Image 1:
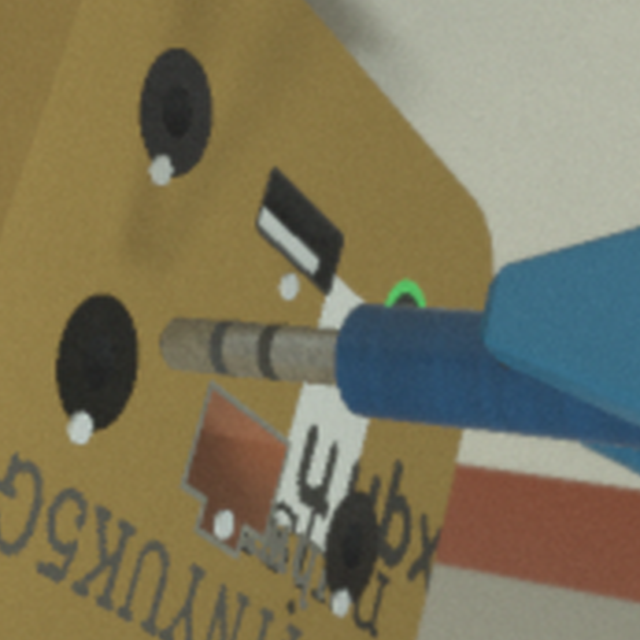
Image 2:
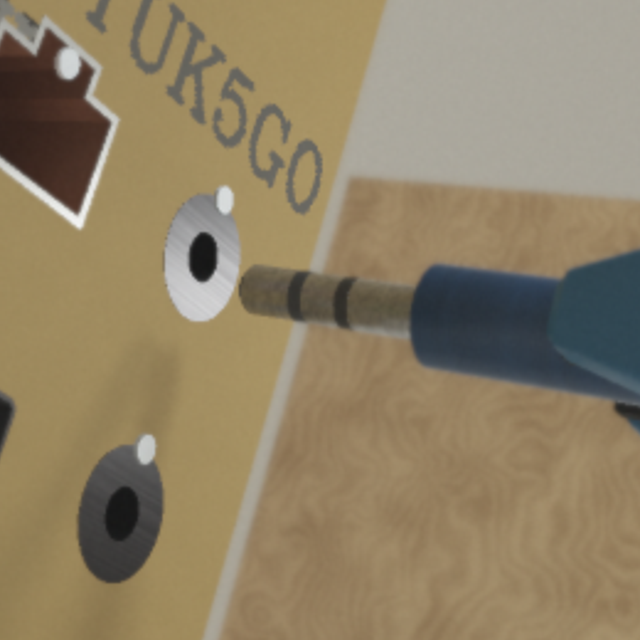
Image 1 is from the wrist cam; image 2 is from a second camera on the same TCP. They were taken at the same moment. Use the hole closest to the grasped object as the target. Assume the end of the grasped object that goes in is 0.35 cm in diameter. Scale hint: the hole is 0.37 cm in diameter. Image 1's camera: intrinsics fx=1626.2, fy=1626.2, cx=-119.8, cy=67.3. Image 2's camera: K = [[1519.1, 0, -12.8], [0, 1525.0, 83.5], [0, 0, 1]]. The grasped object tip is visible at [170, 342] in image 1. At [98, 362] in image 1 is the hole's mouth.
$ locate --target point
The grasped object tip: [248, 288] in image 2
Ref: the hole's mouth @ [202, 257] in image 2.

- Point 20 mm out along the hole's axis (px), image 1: [372, 403]
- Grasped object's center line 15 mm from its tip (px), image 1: [378, 361]
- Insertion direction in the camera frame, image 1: [-0.72, 0.01, 0.70]
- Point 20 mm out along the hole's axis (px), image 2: [458, 279]
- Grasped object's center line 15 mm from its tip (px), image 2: [449, 318]
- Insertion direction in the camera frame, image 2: [-0.72, 0.01, 0.70]
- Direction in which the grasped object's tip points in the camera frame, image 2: [-0.73, -0.04, 0.68]
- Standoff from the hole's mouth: 0.49 cm
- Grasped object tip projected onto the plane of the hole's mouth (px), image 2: [191, 282]
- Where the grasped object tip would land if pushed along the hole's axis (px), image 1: [110, 334]
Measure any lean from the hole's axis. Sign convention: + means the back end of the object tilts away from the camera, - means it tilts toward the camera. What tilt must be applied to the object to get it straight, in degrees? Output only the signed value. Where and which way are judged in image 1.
+2
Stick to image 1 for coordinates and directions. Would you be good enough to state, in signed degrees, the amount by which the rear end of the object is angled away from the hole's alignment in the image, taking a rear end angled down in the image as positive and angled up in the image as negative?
-2°
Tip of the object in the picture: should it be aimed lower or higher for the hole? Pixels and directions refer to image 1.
higher
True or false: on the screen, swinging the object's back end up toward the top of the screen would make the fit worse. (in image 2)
False
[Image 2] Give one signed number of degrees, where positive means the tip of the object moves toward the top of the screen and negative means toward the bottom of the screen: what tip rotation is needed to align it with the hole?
-2
